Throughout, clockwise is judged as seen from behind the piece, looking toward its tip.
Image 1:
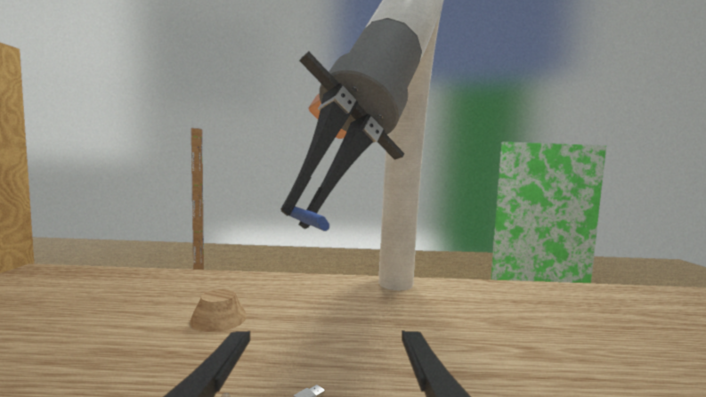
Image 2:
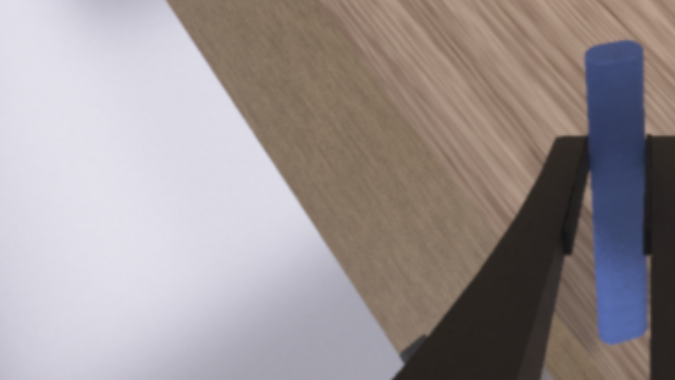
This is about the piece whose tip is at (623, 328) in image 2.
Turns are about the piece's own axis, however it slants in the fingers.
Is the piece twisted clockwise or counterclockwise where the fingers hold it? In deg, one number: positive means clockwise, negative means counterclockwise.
-17
